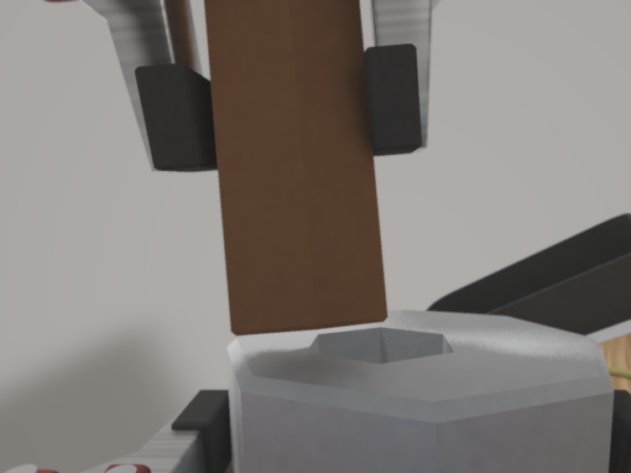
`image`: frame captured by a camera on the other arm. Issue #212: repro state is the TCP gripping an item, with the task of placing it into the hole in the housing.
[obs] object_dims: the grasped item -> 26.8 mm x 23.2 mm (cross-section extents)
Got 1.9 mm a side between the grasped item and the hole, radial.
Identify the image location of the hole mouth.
(380, 342)
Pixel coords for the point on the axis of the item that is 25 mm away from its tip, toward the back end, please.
(296, 175)
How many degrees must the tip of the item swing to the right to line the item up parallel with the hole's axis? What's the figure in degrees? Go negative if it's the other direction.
-4
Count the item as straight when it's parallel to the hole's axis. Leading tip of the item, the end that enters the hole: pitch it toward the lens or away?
Away
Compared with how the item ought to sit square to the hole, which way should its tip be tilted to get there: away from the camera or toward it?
Away from the camera
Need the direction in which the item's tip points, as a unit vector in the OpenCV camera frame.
[0.09, 1.00, -0.02]
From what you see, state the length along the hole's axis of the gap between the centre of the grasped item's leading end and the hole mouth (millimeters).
6.1 mm
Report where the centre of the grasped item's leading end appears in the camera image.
(309, 327)
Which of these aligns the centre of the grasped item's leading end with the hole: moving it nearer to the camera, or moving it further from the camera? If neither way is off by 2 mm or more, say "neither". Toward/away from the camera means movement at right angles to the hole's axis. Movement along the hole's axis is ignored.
further
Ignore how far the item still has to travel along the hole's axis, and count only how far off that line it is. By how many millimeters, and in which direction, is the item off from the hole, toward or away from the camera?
14.6 mm toward the camera
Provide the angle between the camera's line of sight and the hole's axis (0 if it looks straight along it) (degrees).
77°
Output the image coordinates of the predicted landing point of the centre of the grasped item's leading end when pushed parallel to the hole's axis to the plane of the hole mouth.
(310, 364)
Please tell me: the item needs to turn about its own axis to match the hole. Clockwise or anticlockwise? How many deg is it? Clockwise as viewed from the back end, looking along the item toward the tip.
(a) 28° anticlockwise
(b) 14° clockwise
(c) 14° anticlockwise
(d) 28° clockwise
b
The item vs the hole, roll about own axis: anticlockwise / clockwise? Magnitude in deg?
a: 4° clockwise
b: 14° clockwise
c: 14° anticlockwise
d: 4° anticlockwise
c
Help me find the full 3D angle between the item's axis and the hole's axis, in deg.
10°
